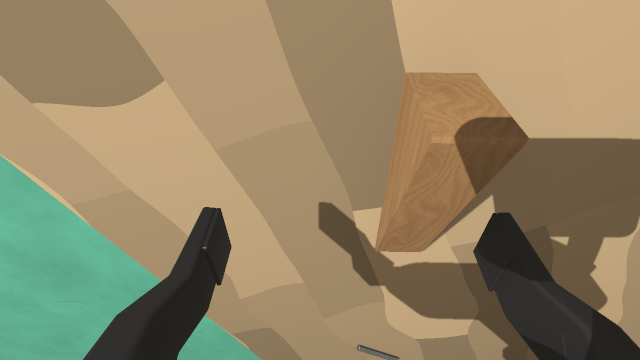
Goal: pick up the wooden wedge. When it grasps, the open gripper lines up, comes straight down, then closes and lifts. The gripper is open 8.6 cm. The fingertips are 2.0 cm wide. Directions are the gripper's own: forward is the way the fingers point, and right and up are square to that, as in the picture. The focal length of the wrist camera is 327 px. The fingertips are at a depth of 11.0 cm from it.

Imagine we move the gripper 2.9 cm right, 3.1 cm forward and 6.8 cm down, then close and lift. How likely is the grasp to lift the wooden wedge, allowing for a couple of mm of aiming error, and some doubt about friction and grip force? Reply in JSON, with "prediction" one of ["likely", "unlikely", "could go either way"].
{"prediction": "unlikely"}

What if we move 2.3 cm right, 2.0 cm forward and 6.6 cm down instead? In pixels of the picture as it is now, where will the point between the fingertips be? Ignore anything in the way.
(387, 283)

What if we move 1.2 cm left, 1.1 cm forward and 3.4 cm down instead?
(319, 260)

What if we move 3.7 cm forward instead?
(348, 161)

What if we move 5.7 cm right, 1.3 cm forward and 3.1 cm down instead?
(479, 256)

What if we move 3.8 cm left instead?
(241, 228)

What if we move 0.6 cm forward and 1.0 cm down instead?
(350, 235)
